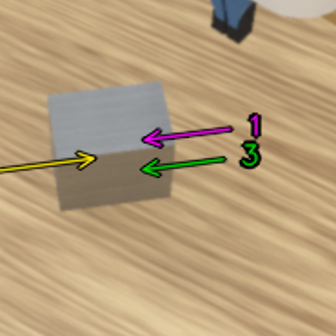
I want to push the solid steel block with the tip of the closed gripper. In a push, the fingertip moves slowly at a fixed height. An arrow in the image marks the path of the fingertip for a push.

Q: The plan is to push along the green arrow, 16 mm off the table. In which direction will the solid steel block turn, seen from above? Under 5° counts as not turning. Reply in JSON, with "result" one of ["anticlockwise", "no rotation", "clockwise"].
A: {"result": "clockwise"}
